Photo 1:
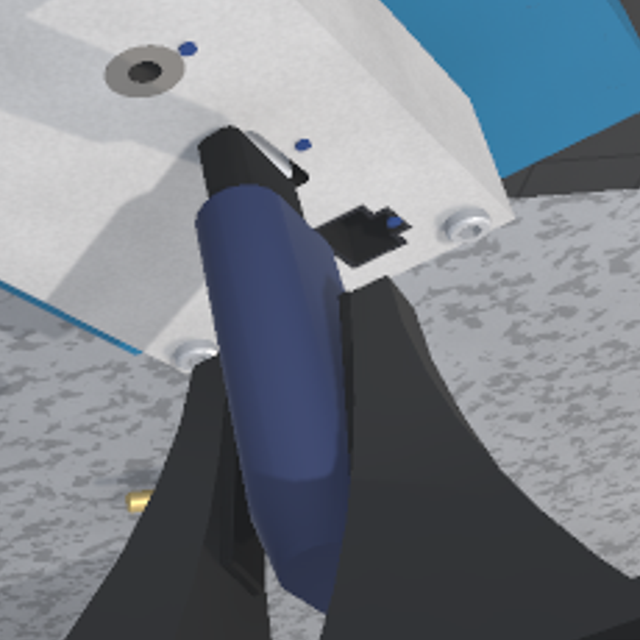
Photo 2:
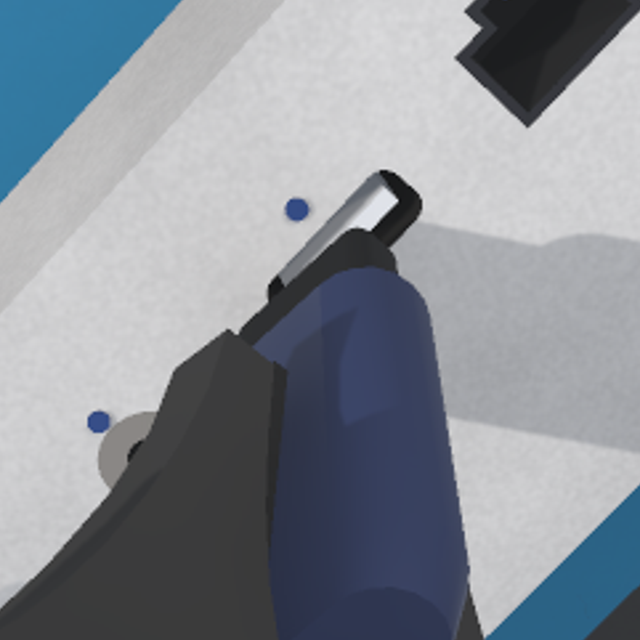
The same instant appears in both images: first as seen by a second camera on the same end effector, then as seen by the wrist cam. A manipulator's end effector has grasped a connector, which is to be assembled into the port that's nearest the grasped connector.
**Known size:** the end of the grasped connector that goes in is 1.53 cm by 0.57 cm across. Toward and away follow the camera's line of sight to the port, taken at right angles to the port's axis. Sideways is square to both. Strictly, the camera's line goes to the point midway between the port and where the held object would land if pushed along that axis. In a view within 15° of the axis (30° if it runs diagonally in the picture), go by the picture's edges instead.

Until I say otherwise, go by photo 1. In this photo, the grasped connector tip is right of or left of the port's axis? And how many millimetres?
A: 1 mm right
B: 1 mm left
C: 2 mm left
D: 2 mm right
C
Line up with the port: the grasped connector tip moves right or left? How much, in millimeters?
2 mm right
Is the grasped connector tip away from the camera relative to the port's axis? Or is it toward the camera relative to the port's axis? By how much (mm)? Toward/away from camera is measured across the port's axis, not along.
4 mm toward
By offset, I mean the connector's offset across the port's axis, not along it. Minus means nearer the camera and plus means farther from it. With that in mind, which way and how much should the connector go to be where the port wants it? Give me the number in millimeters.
+4 mm
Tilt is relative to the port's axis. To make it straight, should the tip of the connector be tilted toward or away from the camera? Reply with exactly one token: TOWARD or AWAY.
TOWARD
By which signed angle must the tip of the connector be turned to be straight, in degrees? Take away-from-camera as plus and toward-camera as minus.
-11°
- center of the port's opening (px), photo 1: (263, 164)
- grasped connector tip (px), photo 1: (247, 167)
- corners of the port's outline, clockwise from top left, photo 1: (209, 149), (250, 127), (314, 178), (275, 198)
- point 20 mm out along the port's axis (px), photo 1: (296, 306)
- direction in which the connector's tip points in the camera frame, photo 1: [-0.17, -0.60, 0.78]
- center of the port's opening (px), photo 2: (344, 249)
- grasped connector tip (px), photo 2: (316, 299)
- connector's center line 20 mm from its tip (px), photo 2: (321, 416)
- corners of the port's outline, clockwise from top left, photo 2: (382, 161), (431, 204), (307, 334), (258, 294)
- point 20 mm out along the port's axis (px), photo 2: (401, 345)
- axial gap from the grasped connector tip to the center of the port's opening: 3 mm
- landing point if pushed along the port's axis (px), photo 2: (310, 288)
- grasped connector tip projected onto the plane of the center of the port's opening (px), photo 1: (243, 150)
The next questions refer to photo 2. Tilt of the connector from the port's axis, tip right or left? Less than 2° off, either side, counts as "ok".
right
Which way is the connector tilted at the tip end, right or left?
Right
